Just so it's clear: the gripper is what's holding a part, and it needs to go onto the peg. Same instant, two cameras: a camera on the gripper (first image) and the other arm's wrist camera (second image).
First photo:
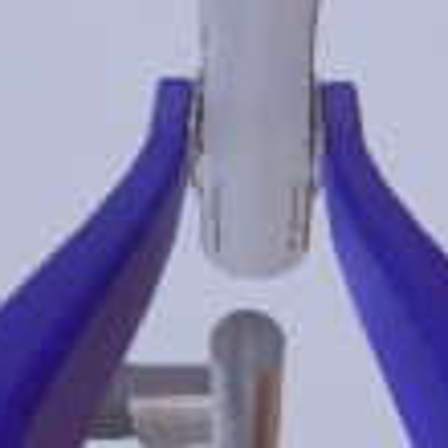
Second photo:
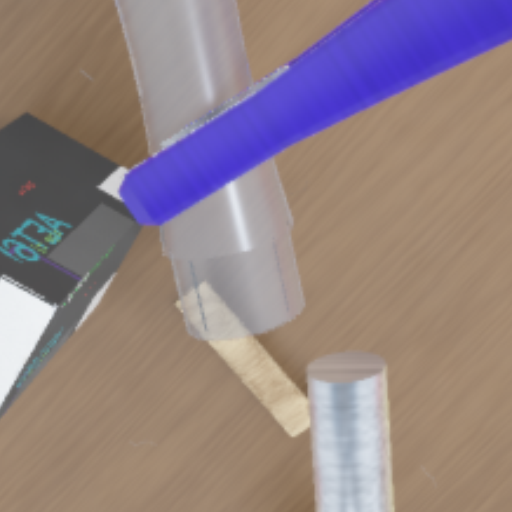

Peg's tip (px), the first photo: (247, 342)
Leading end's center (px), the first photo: (254, 237)
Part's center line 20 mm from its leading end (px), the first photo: (256, 119)
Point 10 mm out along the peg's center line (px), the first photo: (248, 299)
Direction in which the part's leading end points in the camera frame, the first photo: [-0.05, 0.69, 0.72]
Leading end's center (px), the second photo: (246, 318)
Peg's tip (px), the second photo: (346, 366)
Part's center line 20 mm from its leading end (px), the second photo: (209, 146)
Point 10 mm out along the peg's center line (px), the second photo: (341, 282)
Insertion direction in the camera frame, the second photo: [0.02, 0.97, 0.23]
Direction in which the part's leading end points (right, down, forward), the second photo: [0.15, 0.96, 0.23]
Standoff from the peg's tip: 6 mm
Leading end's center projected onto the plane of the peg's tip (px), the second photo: (250, 365)
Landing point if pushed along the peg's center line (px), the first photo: (254, 262)

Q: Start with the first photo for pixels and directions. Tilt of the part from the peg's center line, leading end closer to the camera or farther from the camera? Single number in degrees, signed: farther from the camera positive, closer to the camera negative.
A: -8

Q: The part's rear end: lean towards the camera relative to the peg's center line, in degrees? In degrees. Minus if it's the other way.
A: -8

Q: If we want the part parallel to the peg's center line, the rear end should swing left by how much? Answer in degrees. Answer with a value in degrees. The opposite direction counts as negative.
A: 0

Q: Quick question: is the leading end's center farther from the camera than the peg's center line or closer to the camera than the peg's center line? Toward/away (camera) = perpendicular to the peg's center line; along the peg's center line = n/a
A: Farther

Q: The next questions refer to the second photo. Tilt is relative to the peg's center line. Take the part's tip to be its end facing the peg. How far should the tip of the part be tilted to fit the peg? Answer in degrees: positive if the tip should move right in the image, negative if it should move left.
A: -7°
